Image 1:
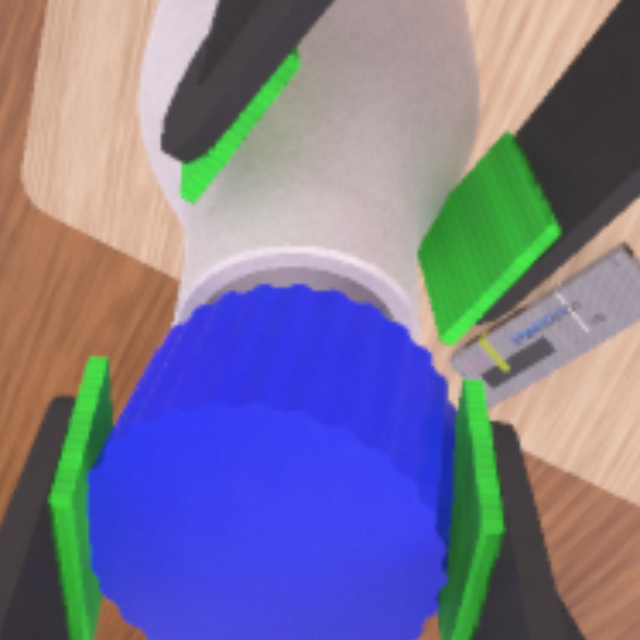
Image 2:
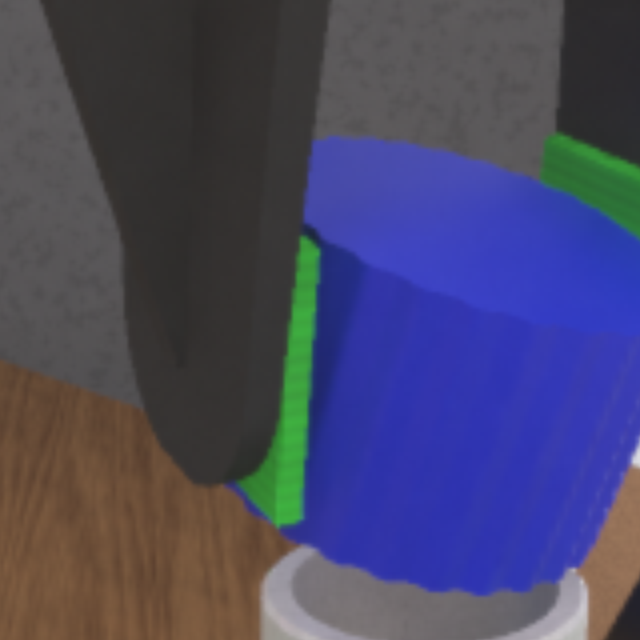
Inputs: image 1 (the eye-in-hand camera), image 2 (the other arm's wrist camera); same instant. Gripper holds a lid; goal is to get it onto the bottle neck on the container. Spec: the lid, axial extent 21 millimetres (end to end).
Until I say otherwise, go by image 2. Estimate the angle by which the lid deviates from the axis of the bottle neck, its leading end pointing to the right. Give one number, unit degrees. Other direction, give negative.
-16
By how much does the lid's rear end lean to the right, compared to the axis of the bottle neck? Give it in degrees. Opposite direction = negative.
16
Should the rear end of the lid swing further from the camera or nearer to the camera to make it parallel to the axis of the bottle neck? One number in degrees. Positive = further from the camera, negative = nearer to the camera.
11
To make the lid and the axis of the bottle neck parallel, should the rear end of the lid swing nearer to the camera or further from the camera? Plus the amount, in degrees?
11° further
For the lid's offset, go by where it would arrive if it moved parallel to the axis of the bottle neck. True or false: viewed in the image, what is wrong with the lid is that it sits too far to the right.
False
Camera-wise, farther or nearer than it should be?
Farther
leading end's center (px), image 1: (297,426)
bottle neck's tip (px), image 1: (296,340)
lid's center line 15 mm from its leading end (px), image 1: (269,518)
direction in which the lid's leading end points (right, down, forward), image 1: [0.21, -0.42, 0.88]
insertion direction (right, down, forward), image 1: [0.08, -0.68, 0.73]
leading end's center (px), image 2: (403,463)
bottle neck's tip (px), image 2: (425,582)
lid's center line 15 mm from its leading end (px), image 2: (461,294)
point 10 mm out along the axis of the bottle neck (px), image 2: (427,464)
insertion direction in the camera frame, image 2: [0.00, 0.92, 0.38]
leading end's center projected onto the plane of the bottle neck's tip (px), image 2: (401,572)
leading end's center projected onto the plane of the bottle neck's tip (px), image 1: (301,357)
